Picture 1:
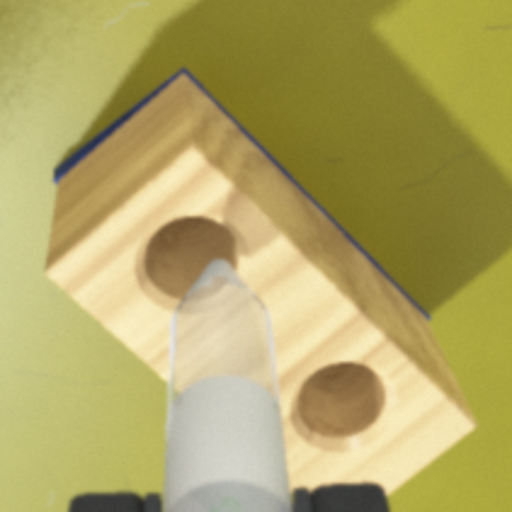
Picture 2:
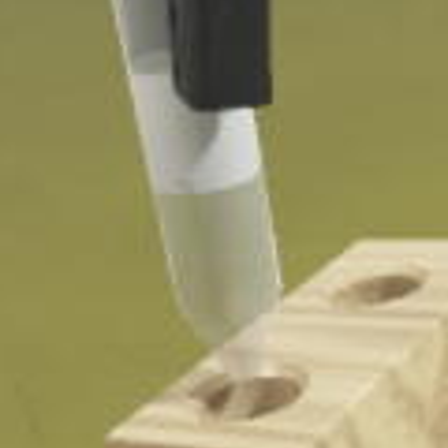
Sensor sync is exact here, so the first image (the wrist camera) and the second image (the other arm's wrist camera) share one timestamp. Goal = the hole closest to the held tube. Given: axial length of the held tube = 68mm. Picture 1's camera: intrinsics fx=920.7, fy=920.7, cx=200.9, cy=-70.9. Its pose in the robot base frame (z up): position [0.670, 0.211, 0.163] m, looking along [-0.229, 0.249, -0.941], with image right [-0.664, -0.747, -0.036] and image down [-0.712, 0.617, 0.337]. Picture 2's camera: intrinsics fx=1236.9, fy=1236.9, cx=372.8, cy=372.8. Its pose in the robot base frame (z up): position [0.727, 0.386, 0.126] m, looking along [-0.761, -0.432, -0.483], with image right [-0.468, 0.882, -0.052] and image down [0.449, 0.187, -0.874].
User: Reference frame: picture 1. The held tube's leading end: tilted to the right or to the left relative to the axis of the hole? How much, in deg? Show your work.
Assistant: Leading end at (219, 269)
30 mm back along its center line: (224, 404)
If it were straight, that would be at (239, 396)
The difference has a component of 16.0 px to the left
At about 7.06 px/mm, that's 16.0 / 7.06 = 2.3 mm
Its back end leans asin(2.3 / 30) = 4° that way, so its leading end points to the right
Final answer: 4° right

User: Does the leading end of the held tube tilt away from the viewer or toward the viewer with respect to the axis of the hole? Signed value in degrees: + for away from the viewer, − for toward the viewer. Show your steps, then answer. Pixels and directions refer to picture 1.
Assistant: Leading end at (219, 269)
30 mm back along its center line: (224, 404)
If it were straight, that would be at (239, 396)
The difference has a component of 6.0 px away from the viewer
At about 5.93 px/mm, that's 6.0 / 5.93 = 1.0 mm
Its back end leans asin(1.0 / 30) = 2° that way, so its leading end points toward the viewer
Final answer: -2

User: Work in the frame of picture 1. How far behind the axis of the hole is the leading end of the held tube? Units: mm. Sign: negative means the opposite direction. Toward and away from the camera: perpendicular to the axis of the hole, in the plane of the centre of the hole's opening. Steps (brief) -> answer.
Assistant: Picture 1: leading end at (219, 269), hole at (192, 264)
Picture 2: leading end at (245, 377), hole at (246, 391)
Let g be the gap along the axis, d the offset away from picture 1's camera, and s the offset to the right in picture 1
s ≈ 4.5 mm
In picture 1 it looks 1.4 mm out along the axis: 0.56 g + 0.83 d - 0.02 s = 1.4
In picture 2 it looks 2.2 mm out along the axis: 0.91 g + 0.11 d + 0.39 s = 2.2
Solving: g = 0.3 mm, d = 1.6 mm
Final answer: 1.6

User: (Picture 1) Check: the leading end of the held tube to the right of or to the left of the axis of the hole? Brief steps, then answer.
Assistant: Leading end at (219, 269), hole at (192, 264)
Gap along the axis ≈ 0.3 mm
Pushed straight in, it lands at (219, 268)
Its miss has a component of 25.9 px to the right
Scale that way ≈ 5.78 px/mm
Offset = 25.9 / 5.78 = 4.5 mm
Final answer: Right

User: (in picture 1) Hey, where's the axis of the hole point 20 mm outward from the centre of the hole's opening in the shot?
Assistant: (201, 342)

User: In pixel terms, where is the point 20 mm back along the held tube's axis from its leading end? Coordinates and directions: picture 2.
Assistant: (222, 259)

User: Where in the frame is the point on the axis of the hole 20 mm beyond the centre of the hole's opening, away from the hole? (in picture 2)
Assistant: (215, 270)

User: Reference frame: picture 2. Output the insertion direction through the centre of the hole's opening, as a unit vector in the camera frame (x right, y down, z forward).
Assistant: [0.18, 0.89, 0.41]

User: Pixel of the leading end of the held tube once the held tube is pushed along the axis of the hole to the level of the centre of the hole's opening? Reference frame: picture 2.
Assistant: (245, 379)
